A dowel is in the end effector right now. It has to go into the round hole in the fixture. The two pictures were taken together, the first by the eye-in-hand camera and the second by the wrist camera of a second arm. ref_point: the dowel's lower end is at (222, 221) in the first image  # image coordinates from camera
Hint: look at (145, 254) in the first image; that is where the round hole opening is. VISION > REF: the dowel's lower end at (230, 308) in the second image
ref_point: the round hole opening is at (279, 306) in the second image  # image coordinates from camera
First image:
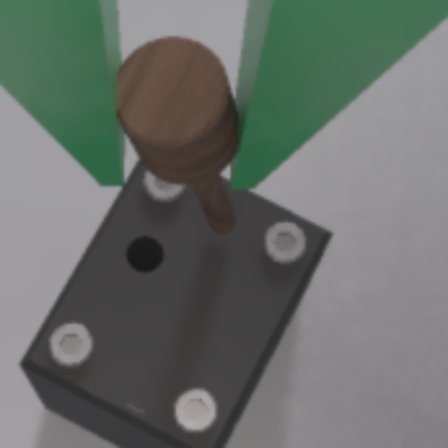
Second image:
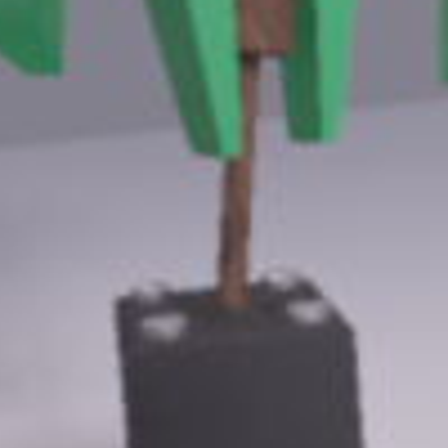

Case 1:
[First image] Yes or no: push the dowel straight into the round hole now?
No. Tilt the dowel's tail end 10° right, pivoting on its leading end. Move the dowel 10.8 mm left and 5.0 mm toward the camera. Then push it straight in.
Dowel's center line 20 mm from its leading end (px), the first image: (204, 175)
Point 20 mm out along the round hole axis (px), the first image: (143, 211)
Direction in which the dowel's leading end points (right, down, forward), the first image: [0.11, 0.27, 0.96]
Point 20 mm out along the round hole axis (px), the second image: (268, 165)
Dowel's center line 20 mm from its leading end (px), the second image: (238, 160)
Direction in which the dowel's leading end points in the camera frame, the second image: [-0.06, 1.00, 0.01]
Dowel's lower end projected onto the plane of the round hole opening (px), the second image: (231, 324)
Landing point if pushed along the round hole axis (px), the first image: (222, 225)
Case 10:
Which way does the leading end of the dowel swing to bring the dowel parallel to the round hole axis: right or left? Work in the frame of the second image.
Right
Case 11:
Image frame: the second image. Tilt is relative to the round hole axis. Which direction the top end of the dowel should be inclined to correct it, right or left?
It should be inclined to the left.
